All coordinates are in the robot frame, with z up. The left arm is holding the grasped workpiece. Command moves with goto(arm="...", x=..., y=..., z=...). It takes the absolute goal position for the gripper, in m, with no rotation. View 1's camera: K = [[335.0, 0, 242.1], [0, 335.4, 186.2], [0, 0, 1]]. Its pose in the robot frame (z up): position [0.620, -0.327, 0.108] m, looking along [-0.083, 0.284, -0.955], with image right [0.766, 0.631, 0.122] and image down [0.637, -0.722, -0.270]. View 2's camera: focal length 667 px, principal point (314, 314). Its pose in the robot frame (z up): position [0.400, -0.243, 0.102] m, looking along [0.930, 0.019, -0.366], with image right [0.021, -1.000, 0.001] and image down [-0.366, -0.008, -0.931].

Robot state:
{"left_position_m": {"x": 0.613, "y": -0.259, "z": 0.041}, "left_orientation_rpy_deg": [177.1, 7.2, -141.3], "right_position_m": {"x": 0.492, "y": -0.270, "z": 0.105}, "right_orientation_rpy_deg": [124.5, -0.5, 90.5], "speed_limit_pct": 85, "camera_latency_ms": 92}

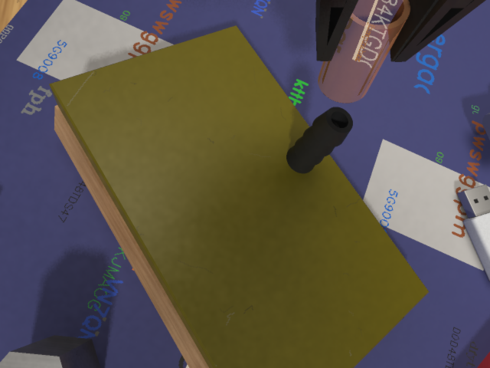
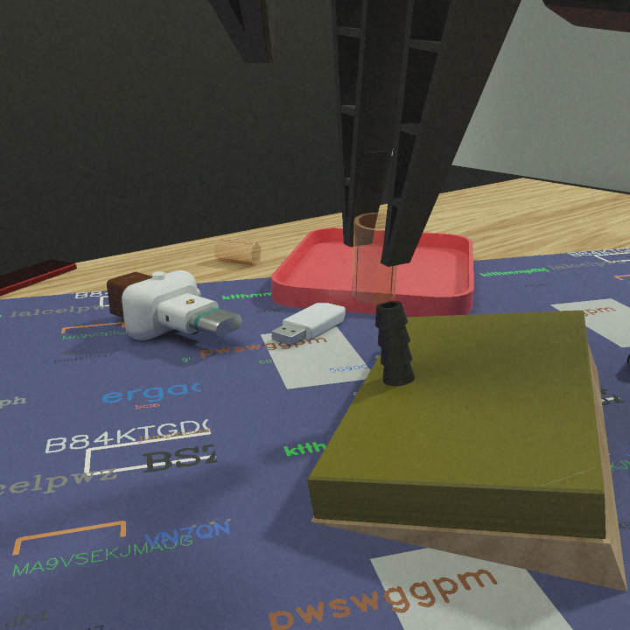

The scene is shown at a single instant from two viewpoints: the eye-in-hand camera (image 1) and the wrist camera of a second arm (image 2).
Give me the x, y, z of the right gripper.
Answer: {"x": 0.492, "y": -0.270, "z": 0.105}

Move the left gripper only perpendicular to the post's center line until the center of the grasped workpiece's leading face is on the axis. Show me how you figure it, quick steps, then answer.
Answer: Now at {"x": 0.613, "y": -0.259, "z": 0.041}
Move by {"x": 0.007, "y": -0.005, "z": 0.000}
x: 0.613 + 0.007 = 0.620
y: -0.259 - 0.005 = -0.264
z: 0.041 + 0.000 = 0.041
=> goto(arm="left", x=0.620, y=-0.264, z=0.041)
